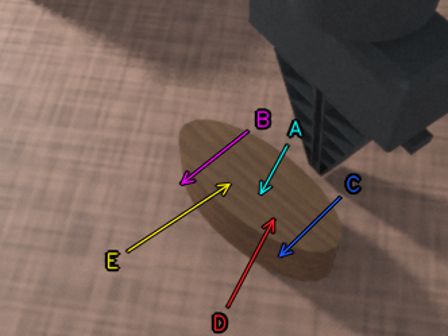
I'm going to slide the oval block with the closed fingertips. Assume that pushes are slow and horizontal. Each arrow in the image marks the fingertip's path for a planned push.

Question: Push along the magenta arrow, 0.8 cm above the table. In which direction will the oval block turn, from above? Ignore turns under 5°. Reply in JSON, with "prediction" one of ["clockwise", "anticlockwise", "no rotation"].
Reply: {"prediction": "anticlockwise"}
